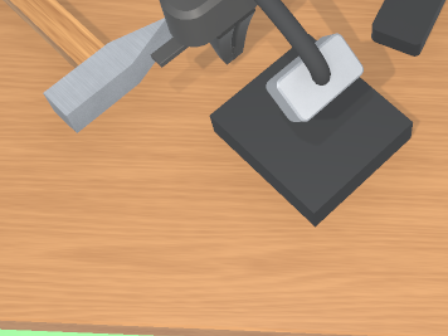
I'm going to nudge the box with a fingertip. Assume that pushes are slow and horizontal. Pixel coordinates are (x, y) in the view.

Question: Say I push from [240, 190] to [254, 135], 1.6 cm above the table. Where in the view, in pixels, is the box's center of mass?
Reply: [311, 127]

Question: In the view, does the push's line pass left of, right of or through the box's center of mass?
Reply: Left of it

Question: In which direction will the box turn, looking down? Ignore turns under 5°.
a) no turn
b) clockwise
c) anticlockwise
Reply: b
